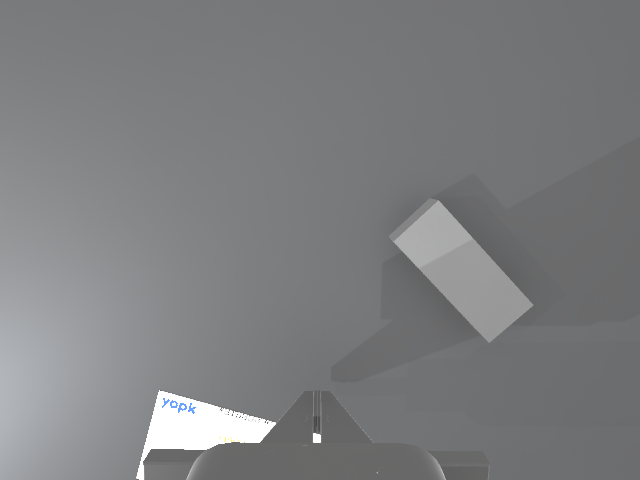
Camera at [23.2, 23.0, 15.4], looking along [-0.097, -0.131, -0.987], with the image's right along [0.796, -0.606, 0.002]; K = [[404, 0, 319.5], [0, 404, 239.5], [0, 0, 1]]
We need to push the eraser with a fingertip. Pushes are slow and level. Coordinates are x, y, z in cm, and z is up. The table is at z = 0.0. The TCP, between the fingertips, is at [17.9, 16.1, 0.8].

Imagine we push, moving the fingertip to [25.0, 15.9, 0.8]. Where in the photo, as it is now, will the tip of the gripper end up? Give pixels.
[470, 296]

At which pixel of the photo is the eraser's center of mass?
[459, 269]

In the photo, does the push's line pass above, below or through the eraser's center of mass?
Below it

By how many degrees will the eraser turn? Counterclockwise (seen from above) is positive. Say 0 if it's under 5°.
24
